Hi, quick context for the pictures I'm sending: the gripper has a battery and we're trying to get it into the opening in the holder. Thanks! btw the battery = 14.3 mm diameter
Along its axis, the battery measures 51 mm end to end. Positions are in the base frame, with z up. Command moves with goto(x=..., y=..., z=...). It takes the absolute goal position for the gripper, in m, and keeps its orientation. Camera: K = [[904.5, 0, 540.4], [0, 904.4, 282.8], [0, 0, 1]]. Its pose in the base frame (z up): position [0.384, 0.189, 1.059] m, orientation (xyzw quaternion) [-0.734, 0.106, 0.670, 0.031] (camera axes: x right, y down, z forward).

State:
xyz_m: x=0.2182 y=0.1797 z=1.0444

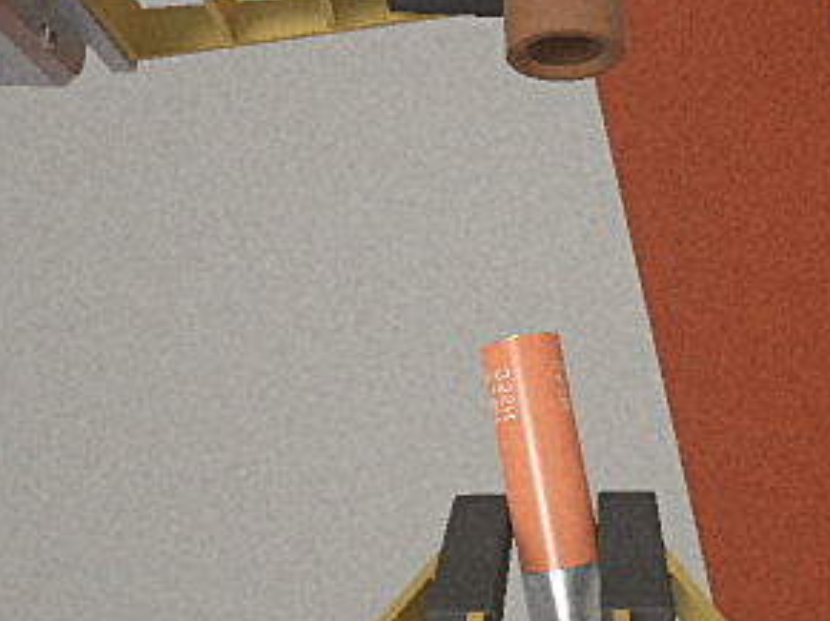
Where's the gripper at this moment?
x=0.2182 y=0.1797 z=1.0444
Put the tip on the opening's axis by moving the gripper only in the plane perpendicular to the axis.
goto(x=0.2194, y=0.1788, z=1.0347)
